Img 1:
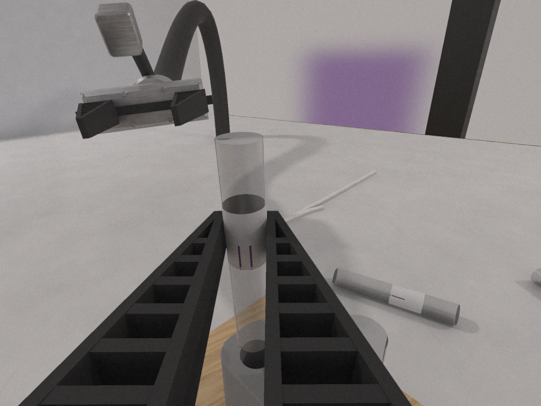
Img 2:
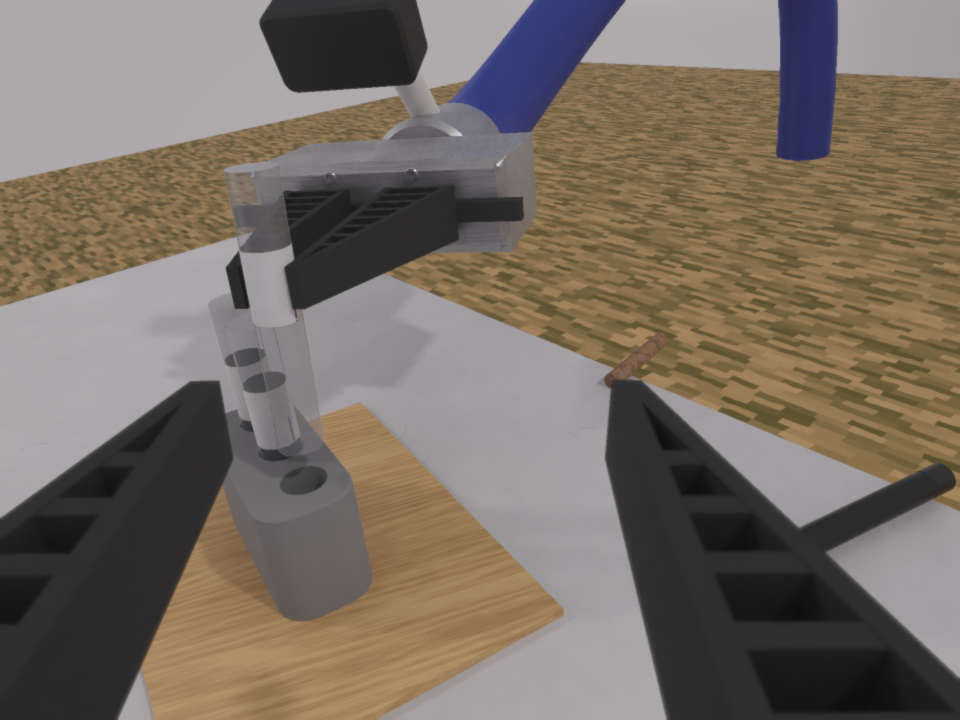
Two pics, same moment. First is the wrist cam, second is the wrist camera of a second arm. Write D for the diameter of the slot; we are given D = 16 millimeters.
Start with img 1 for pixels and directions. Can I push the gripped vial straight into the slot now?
Not yet. Swing the gripped vial's upper end 3° farther from the camera, pivoting on its tip. Shift the gripped vial 0.001 m right and 0.002 m farther from the camera. Then push it straight in.
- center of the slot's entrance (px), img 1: (256, 353)
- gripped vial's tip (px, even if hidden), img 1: (253, 338)
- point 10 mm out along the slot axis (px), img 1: (256, 338)
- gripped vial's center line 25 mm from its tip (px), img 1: (250, 297)
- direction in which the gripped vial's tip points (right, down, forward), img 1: [0.02, 0.89, 0.46]
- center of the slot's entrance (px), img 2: (303, 480)
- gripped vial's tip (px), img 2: (301, 446)
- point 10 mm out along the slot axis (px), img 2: (297, 455)
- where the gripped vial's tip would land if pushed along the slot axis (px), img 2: (308, 476)
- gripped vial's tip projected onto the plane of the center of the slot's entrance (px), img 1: (254, 357)
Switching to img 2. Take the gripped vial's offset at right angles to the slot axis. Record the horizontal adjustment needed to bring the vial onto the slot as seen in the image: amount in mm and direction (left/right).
2 mm left
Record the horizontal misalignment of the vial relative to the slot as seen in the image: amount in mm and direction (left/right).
2 mm right
